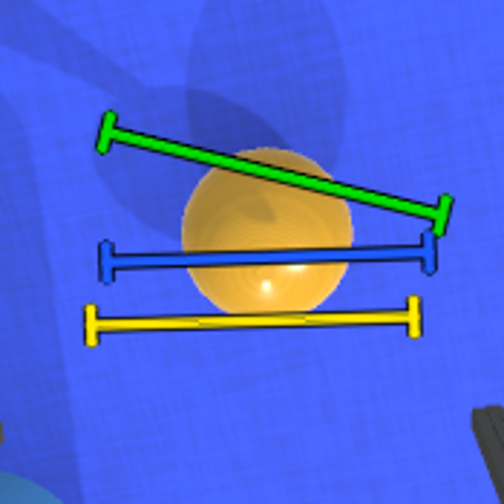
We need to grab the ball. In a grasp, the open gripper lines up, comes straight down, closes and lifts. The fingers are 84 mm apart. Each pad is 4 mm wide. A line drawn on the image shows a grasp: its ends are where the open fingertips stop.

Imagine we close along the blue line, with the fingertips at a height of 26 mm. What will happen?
It's held firmly, and lifts cleanly.
